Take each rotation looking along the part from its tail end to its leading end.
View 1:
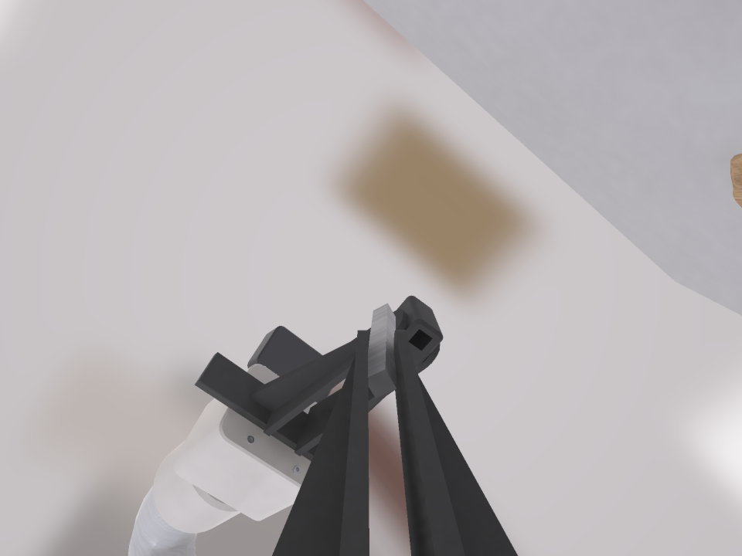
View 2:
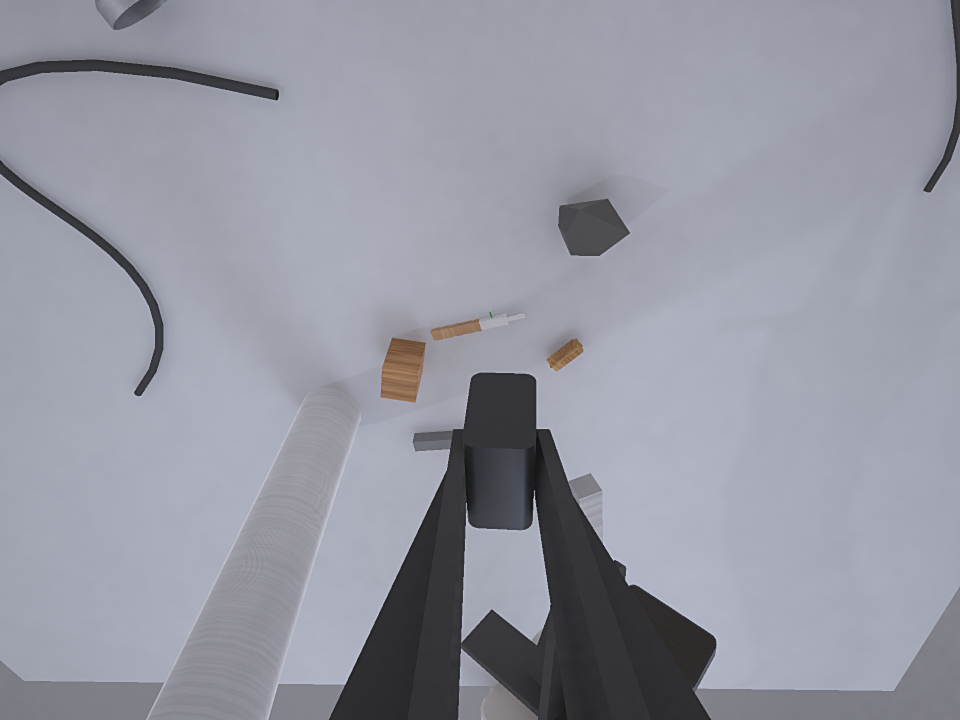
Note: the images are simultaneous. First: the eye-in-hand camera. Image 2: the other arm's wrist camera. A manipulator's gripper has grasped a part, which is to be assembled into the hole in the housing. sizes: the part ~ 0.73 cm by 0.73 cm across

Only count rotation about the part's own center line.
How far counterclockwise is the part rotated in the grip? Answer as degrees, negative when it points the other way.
29
